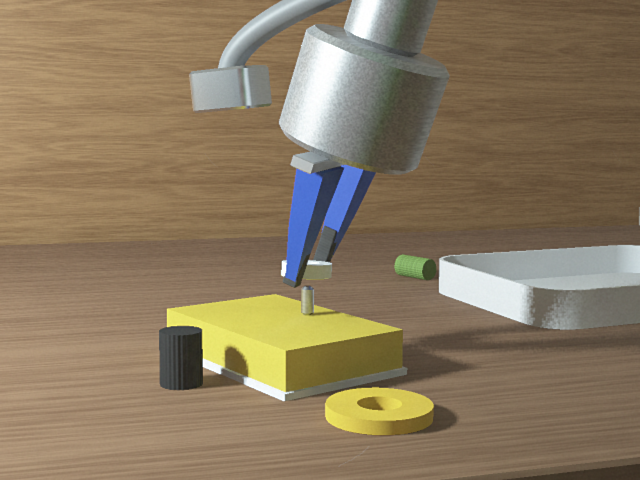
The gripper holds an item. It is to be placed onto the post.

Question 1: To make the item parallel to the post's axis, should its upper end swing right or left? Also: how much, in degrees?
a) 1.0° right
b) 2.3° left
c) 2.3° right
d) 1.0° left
b

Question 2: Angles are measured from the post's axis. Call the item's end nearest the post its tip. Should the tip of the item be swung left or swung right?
It should be swung right.

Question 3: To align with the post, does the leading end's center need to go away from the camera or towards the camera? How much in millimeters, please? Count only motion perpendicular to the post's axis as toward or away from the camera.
Hard to tell from this view: probably between 4.0 mm towards and 9.0 mm away. I'd look again from closer, or from another side.

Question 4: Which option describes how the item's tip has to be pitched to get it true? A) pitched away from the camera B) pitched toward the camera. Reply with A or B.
A

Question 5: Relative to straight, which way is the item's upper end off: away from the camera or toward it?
Its upper end is off away from the camera.
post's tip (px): x=307, y=286
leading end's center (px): x=306, y=276
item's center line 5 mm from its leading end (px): x=306, y=267
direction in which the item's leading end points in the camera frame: [-0.05, 1.00, 0.07]
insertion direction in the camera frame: [-0.01, 0.99, 0.14]
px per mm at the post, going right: 1.8
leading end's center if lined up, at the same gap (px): x=307, y=277
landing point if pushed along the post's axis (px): x=306, y=285
